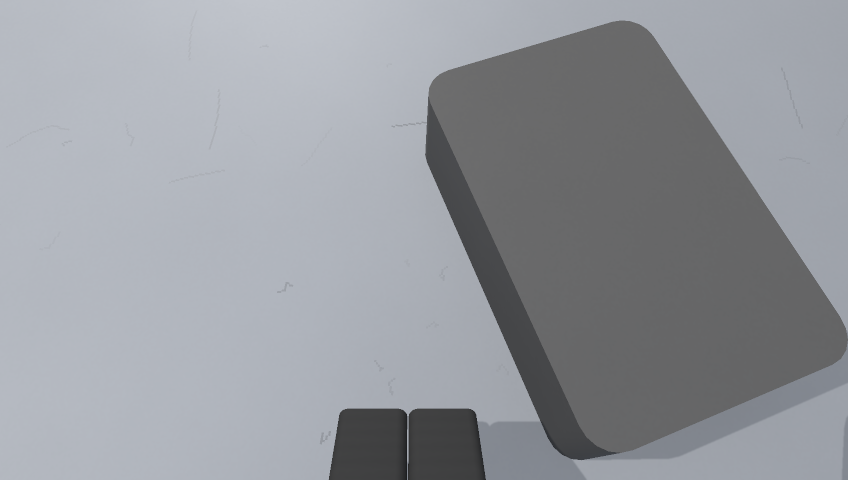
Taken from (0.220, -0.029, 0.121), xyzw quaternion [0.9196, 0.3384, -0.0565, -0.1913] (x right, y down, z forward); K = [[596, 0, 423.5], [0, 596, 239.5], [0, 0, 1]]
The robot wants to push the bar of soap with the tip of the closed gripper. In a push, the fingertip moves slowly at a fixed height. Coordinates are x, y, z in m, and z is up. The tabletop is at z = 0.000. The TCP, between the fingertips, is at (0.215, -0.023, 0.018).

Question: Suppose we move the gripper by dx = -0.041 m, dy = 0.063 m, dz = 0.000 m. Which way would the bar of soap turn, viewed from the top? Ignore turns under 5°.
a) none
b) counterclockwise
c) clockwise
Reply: c
